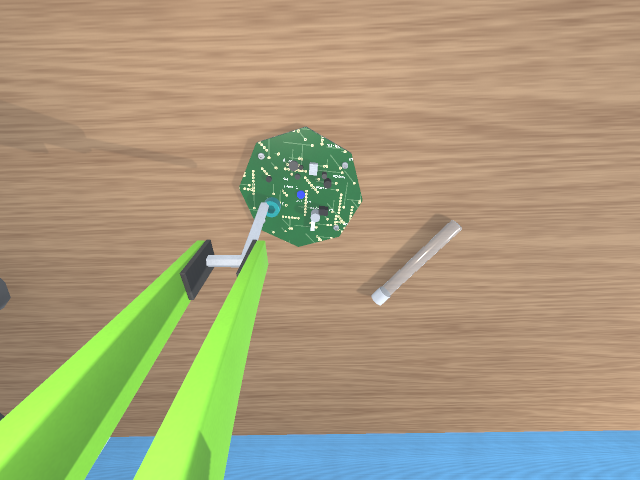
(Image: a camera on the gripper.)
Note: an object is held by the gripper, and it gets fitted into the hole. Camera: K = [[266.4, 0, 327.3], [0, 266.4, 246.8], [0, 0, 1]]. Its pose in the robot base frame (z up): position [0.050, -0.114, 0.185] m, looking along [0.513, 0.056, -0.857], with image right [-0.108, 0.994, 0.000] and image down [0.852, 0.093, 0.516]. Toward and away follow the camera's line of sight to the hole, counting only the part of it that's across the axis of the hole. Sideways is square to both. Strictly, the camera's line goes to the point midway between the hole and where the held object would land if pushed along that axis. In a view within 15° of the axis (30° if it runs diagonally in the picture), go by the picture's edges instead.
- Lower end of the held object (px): (264, 205)
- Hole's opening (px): (270, 209)
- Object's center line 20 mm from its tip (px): (257, 225)
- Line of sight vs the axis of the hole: 26°
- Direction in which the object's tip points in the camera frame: [0.01, -0.66, 0.76]
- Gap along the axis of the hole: 21.3 mm
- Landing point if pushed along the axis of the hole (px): (270, 193)
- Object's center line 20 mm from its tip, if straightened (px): (256, 219)
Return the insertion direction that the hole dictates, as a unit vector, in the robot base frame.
[0.00, 0.00, -1.00]
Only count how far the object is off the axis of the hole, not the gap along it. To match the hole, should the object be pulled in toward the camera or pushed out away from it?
Pushed out
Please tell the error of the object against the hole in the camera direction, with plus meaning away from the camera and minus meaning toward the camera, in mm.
-10.7 mm
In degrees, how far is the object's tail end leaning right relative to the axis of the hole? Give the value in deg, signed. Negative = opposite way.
+4
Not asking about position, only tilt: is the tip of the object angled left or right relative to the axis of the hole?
Left
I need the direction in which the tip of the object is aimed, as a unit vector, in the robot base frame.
[-0.17, -0.01, -0.99]
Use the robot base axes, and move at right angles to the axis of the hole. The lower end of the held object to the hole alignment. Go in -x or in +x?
+x
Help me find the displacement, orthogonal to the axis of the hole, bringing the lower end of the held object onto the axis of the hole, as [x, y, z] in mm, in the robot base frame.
[11.7, -0.2, 0.0]
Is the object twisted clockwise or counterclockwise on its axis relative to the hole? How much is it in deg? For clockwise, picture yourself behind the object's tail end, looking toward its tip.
Hard to tell from this view: probably between 4° clockwise and 27° counterclockwise. A closer look or another angle would help.
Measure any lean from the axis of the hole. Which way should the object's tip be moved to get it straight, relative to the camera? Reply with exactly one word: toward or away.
away
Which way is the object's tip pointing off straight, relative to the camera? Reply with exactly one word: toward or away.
toward
